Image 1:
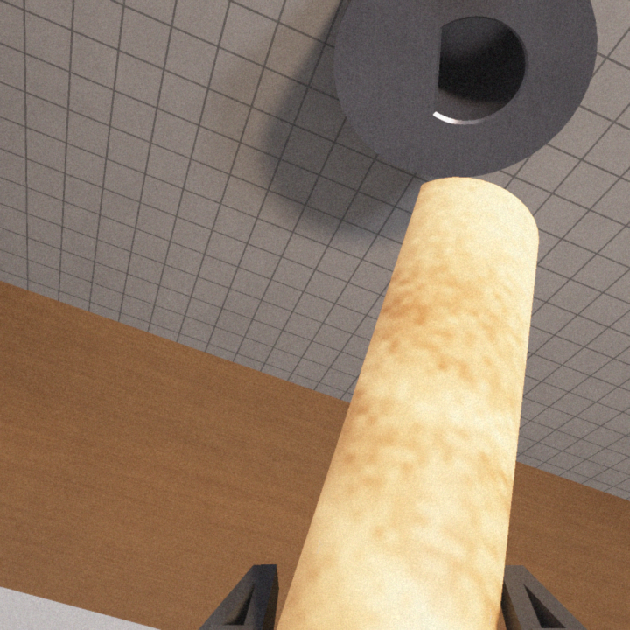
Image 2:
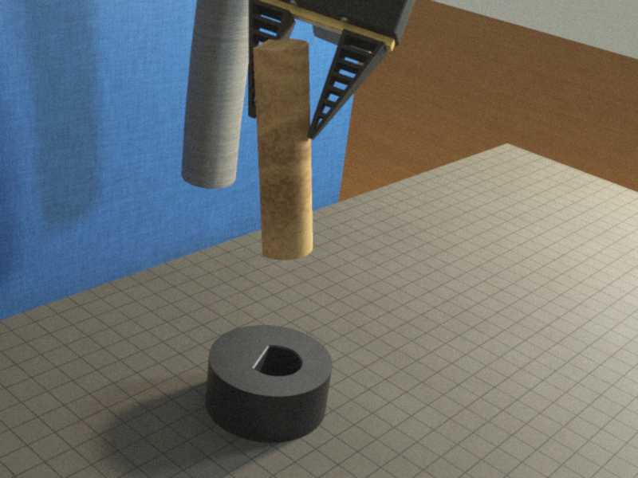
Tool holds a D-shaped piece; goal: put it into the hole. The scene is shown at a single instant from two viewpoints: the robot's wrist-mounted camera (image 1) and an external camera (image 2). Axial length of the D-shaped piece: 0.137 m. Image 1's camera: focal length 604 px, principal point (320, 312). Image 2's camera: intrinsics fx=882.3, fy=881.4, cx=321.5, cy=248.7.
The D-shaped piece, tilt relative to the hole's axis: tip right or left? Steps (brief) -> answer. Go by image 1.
Tip at (460, 239)
50 mm back along its center line: (423, 399)
If it were straight, that would be at (459, 405)
The difference has a component of 36.0 px left
At about 5.12 px/mm, that's 36.0 / 5.12 = 7.0 mm
Its back end leans asin(7.0 / 50) = 8° that way, so its tip points right
=> right
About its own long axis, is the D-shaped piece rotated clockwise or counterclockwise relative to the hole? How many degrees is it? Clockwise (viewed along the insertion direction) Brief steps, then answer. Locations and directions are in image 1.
Across its tip, its midline runs from (403, 231) to (520, 247)
Matched to the hole, that would run from (403, 231) to (520, 247)
So it's rolled about 0°
=> 0°
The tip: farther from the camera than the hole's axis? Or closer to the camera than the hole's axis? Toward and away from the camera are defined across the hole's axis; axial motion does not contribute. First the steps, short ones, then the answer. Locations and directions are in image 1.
Image 1: tip at (460, 239), hole at (469, 73)
Image 2: tip at (285, 248), hole at (275, 360)
Let g be the gap along the axis, d the offset away from image 1's camera, and s the offset to the right in image 1
s ≈ -2.7 mm
In image 1 it looks 38.9 mm out along the axis: 0.44 g + 0.9 d + 0.01 s = 38.9
In image 2 it looks 75.1 mm out along the axis: 0.82 g - 0.56 d - 0.1 s = 75.1
Solving: g = 90.6 mm, d = -1.0 mm
=> closer
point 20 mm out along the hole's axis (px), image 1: (470, 102)
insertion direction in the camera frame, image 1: [0.16, -0.74, 0.66]
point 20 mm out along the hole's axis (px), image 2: (278, 337)
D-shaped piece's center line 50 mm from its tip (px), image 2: (282, 178)
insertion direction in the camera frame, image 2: [-0.12, 0.88, 0.45]
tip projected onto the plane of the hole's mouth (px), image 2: (272, 358)
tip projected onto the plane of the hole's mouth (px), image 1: (461, 71)
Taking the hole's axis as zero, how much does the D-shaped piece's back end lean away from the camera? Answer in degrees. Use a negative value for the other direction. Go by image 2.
+3
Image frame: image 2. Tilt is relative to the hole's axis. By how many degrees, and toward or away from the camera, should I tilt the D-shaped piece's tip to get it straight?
3 degrees, away from the camera.
